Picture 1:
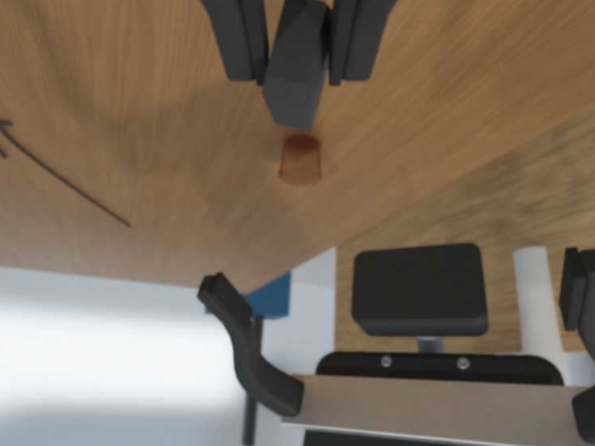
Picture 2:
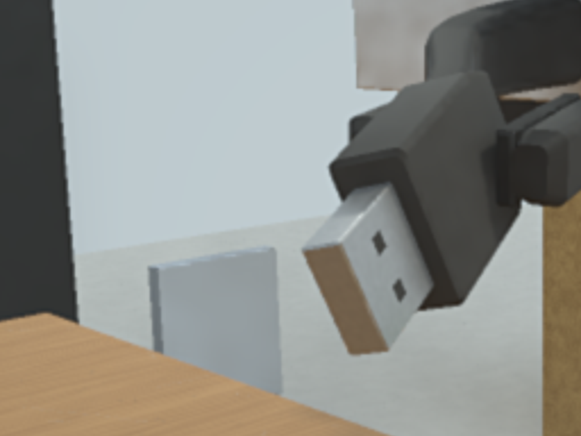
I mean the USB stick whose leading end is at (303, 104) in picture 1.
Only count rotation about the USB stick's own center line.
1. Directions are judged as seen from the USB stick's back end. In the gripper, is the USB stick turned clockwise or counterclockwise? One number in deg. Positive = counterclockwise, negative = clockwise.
-15.1
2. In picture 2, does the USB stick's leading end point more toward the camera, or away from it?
Toward
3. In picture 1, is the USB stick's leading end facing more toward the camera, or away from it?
Away
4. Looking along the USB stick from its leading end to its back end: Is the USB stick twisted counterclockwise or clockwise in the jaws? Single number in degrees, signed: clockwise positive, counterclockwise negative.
-15.1
